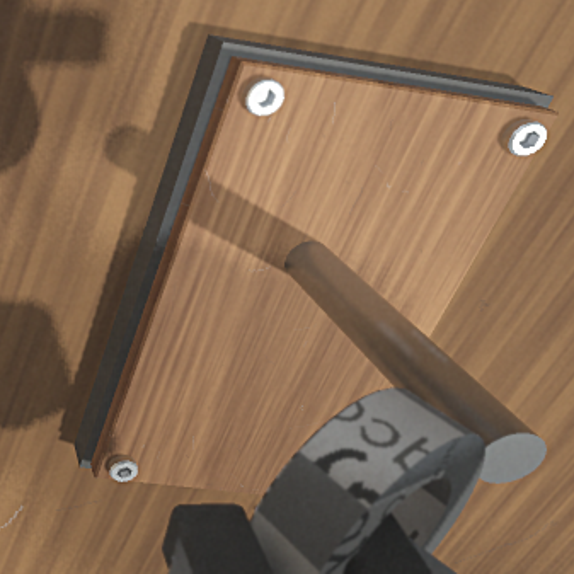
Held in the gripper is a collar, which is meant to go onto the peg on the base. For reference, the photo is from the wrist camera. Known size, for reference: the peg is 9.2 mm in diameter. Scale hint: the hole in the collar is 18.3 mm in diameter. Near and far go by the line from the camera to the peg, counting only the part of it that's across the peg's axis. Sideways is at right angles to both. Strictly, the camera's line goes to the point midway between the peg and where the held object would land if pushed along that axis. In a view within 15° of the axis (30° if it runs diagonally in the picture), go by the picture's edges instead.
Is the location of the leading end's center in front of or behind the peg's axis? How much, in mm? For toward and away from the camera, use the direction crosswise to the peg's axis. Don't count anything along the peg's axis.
23.8 mm in front
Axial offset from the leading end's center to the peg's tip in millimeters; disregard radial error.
7.8 mm
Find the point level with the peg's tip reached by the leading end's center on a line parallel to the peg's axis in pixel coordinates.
(294, 436)
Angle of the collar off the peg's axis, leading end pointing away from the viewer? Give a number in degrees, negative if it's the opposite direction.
-18
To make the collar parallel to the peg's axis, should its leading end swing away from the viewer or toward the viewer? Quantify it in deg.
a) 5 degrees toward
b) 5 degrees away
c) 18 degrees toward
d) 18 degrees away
d
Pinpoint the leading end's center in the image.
(329, 489)
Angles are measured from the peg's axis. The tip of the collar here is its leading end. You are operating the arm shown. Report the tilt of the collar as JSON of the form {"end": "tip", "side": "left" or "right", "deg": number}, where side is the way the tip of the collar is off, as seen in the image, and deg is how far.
{"end": "tip", "side": "left", "deg": 17}
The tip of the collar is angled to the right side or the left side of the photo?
It is angled to the left side.
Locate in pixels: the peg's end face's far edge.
(523, 476)
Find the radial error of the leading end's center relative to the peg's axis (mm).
30.5
